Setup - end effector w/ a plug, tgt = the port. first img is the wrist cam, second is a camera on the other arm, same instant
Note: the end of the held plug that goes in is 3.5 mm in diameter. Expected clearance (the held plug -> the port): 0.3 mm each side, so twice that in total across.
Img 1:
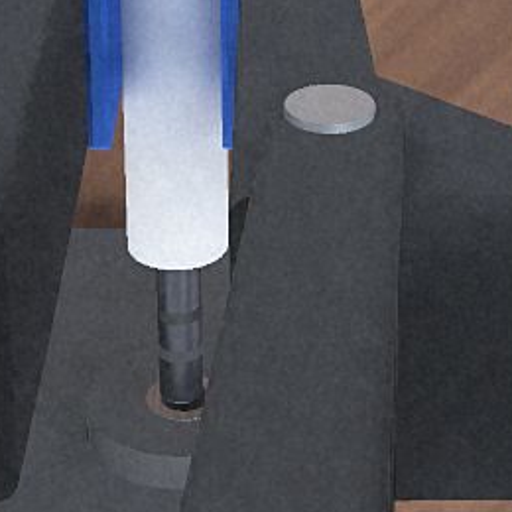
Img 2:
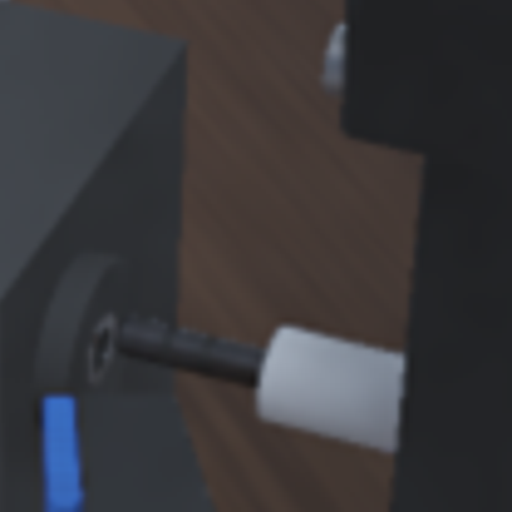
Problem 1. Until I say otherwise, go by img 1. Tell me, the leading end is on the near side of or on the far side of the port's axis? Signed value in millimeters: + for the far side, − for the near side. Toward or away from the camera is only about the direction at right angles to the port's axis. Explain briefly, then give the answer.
Img 1: leading end at (181, 394), port at (185, 397)
Img 2: leading end at (120, 333), port at (101, 350)
Let g be the gap along the axis, d the offset away from img 1's camera, and s the offset to the right in img 1
s ≈ -0.3 mm
In img 1 it looks 0.2 mm out along the axis: 0.82 g + 0.57 d = 0.2
In img 2 it looks -1.8 mm across the axis (down is positive): 0.73 d + 0.68 s = -1.8
Solving: g = 1.8 mm, d = -2.2 mm
So: -2.2

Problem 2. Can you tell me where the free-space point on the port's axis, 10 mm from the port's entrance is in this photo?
(183, 291)

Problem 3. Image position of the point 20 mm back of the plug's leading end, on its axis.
(176, 175)

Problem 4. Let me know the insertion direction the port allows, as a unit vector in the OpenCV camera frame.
[-0.01, 0.93, 0.36]

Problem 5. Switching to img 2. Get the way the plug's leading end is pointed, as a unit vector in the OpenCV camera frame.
[-0.92, -0.26, 0.30]

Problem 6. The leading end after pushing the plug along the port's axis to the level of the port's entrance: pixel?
(102, 329)

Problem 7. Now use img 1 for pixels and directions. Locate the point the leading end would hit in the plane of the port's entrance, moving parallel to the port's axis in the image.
(181, 412)
